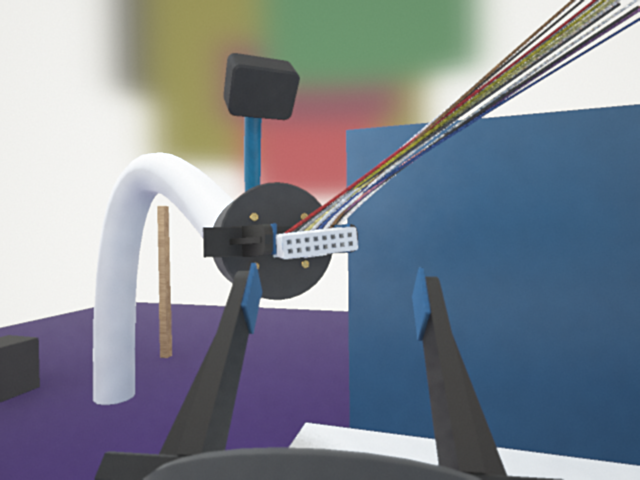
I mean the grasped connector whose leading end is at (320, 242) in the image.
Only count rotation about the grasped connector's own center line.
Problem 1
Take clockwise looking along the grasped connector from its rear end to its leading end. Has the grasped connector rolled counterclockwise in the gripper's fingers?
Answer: no
